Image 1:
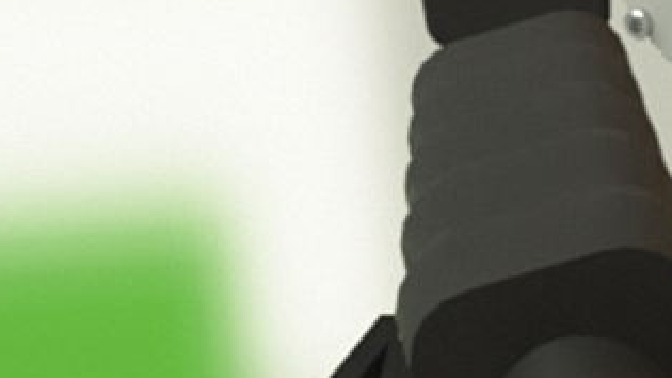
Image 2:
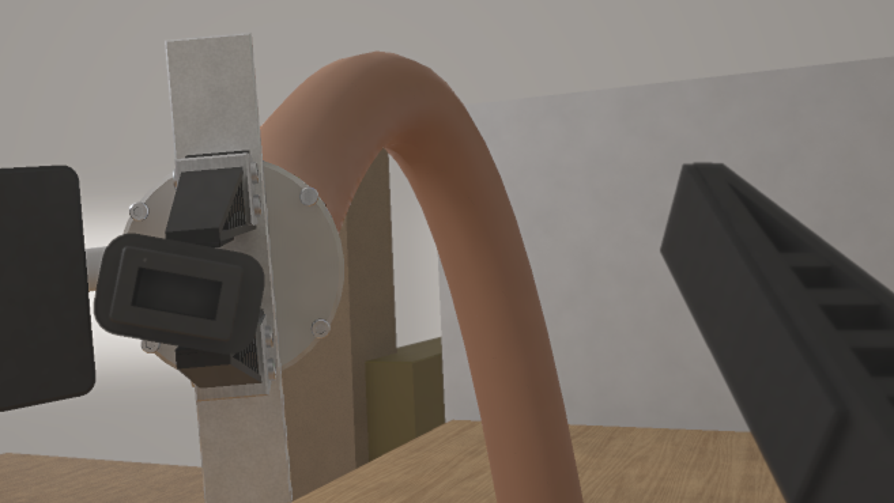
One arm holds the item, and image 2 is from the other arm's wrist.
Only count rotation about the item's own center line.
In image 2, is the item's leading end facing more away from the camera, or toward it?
Toward
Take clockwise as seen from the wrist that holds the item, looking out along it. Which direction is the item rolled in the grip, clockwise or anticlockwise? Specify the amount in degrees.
Anticlockwise, 16 deg
